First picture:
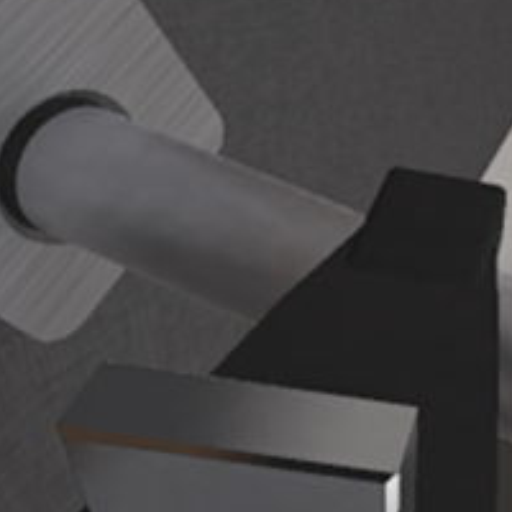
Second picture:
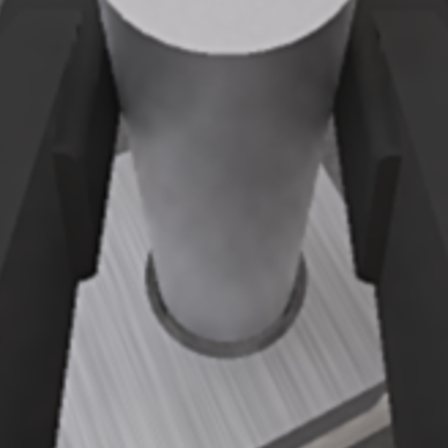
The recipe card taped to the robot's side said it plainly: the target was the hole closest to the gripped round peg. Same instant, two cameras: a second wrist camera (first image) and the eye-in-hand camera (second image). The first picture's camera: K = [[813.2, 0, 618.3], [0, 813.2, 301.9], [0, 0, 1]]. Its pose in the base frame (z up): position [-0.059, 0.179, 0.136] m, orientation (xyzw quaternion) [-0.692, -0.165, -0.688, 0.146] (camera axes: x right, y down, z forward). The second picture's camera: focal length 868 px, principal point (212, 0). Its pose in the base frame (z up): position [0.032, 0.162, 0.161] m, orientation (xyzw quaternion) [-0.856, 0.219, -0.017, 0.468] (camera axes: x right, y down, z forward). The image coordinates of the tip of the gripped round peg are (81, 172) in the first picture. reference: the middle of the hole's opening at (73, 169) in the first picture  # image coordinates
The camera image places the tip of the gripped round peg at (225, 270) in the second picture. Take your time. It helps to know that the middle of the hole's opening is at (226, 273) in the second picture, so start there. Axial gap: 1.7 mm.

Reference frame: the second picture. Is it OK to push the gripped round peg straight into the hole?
Yes. It's lined up and straight, so slide it straight in.
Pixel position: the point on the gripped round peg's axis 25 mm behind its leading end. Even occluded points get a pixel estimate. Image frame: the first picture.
(208, 226)
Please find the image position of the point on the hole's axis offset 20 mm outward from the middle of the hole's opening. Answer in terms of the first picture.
(173, 211)
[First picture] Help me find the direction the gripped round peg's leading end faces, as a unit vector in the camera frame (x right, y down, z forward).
[-0.91, -0.37, 0.18]
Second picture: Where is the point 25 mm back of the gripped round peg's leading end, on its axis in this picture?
(226, 213)
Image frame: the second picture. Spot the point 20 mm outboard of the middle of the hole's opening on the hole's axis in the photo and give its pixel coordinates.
(226, 230)
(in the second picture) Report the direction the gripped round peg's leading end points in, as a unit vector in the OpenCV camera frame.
[0.01, 0.57, 0.82]
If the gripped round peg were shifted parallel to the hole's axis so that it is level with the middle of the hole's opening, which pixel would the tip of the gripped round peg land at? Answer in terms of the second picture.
(225, 273)
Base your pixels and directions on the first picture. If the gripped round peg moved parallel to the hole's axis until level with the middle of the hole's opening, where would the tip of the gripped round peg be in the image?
(73, 168)
